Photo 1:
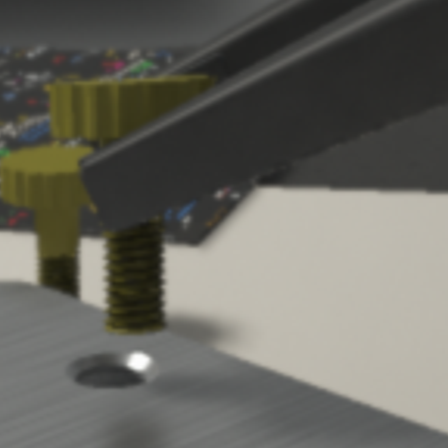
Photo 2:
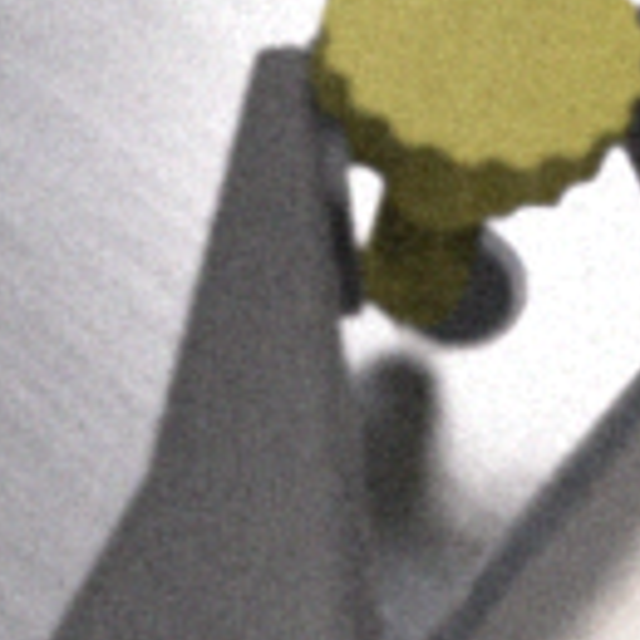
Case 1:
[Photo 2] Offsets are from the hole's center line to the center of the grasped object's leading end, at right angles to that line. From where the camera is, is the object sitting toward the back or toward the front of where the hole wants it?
front
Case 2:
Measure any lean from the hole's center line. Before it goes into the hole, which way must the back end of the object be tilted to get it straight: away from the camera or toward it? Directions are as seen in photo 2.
The back end must be tilted 2° toward the camera.
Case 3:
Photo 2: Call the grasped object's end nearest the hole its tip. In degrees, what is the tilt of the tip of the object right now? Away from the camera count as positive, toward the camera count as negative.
-2°
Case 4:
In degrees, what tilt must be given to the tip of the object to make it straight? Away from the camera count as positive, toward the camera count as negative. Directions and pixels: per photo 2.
+2°
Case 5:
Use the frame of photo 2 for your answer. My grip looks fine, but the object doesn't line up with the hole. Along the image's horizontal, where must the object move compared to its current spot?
To the right of it.
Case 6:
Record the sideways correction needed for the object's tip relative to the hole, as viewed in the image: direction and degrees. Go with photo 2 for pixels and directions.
Right, 9°
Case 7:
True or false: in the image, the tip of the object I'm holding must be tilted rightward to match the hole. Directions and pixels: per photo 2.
True
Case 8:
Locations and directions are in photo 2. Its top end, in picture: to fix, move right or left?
left
